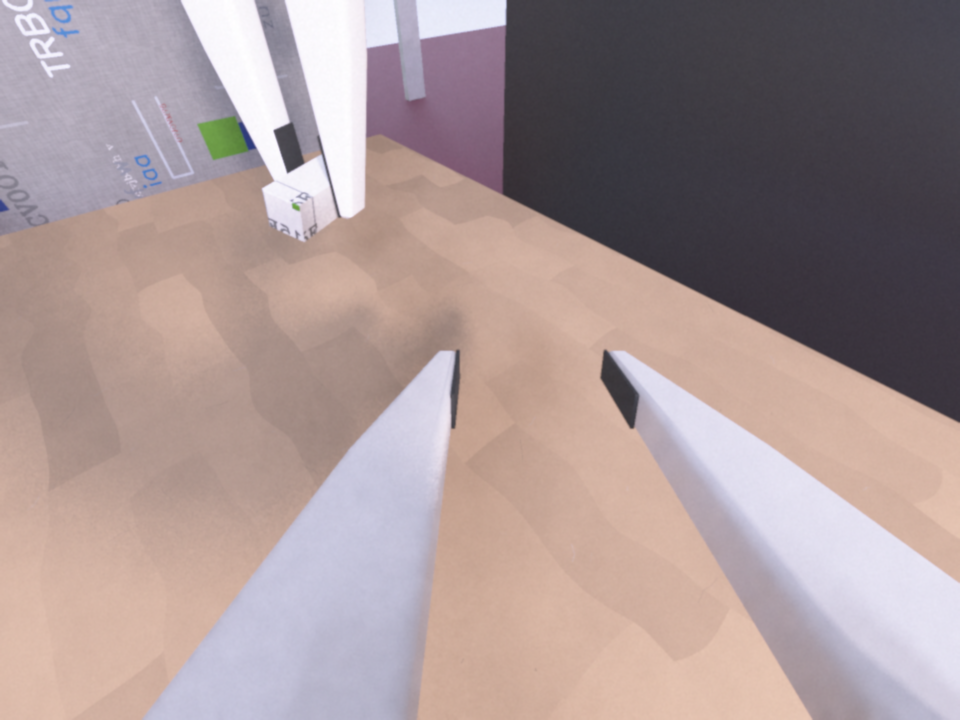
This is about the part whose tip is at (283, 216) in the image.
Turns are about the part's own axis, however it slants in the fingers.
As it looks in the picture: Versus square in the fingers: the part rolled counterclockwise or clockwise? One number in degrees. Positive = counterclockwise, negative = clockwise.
-14
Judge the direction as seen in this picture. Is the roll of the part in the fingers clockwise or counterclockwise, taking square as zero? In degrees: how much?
Clockwise, 14 degrees
